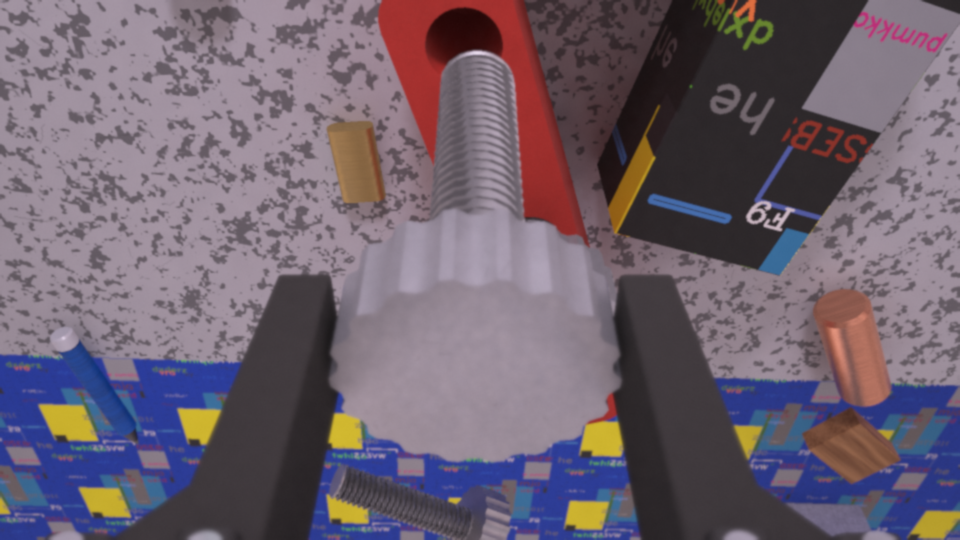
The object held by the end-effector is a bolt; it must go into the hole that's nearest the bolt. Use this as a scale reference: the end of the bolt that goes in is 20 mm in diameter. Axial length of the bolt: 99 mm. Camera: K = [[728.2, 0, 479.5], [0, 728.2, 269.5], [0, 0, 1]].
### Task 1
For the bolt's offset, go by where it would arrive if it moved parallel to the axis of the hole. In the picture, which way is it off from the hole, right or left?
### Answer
right
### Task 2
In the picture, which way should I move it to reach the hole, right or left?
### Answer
left
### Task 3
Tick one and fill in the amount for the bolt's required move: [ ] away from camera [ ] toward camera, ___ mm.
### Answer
Toward camera, 5.1 mm
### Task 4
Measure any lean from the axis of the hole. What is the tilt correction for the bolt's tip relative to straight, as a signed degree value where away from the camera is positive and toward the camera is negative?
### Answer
+5.4°
